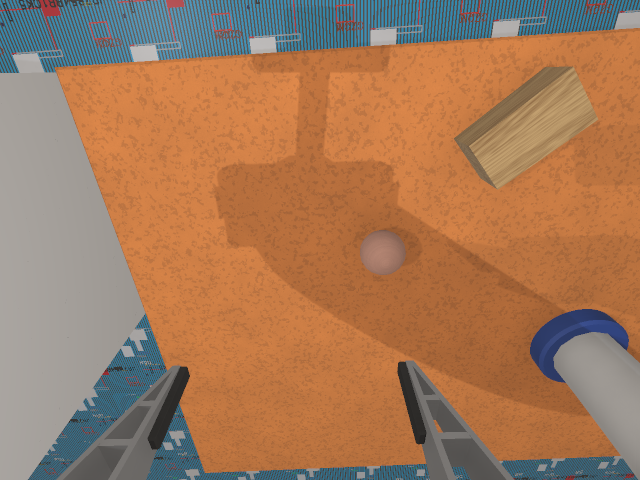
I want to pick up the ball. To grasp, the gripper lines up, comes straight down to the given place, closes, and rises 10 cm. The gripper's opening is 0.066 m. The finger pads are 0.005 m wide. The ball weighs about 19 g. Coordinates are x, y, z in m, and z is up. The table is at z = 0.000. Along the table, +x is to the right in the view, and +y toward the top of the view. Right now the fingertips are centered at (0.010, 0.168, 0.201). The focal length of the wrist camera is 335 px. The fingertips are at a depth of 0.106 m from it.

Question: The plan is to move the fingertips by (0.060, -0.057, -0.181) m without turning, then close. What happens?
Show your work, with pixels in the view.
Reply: Open fingertips: (340, 251) and (415, 249)
Their height above the table: 0.020 m
Way in: clear.
The fingers overlap it by 0.019 m from their tips.
Width at the pads: 0.039 m
Once gripped, the pads press on it about 5° from head-on.
Weight: about 19 g
Center of mass: (382, 252), 0.002 m horizontally from the middle of where it's gripped
The pads can hold that.
Answer: It's held firmly, and lifts cleanly.

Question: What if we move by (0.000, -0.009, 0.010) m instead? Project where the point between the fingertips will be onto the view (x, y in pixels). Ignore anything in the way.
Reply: (292, 414)

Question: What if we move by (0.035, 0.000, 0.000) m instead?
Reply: (404, 367)

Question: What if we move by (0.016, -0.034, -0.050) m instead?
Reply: (333, 337)

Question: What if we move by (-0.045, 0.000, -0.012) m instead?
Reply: (164, 341)

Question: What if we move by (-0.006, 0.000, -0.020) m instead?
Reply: (281, 324)

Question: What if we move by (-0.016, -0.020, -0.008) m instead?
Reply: (253, 388)

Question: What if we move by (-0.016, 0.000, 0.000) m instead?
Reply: (241, 368)

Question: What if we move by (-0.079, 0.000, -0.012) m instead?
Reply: (67, 342)
